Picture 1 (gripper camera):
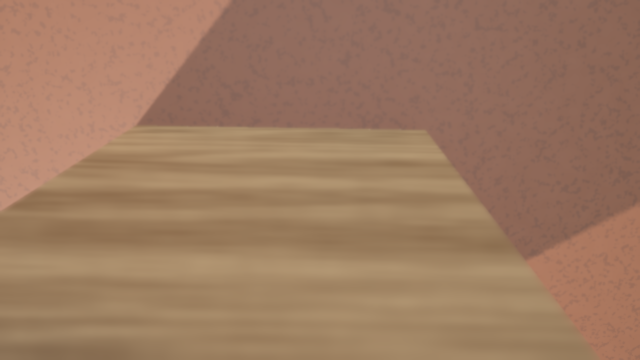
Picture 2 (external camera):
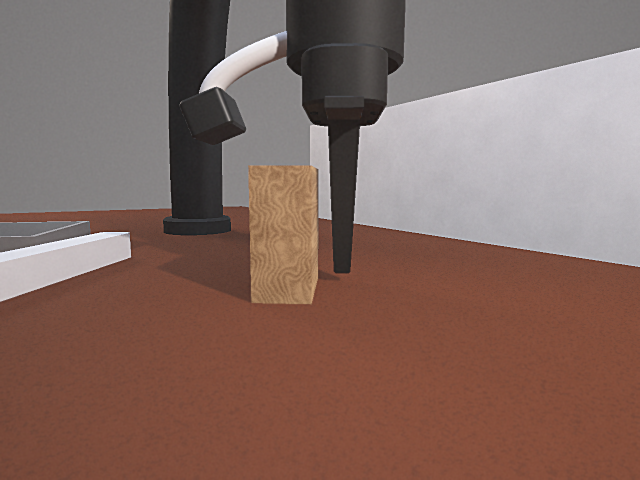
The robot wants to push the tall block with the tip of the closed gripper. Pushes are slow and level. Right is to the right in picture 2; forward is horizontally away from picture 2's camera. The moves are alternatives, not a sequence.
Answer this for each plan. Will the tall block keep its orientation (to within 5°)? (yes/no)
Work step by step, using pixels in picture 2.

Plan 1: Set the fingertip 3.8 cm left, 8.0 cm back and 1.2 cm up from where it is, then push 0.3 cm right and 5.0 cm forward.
Center of mass: [288, 229]
Path: [272, 285] to [286, 264]
Looking along the push, its line passes 0.1 cm right of the center of mass.
That leaves almost no lever to turn it.
Answer: yes

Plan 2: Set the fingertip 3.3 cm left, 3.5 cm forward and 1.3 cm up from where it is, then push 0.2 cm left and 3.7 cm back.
Center of mass: [288, 229]
Path: [297, 246] to [291, 255]
The line of the push goes through the center of mass.
That leaves almost no lever to turn it.
Answer: yes
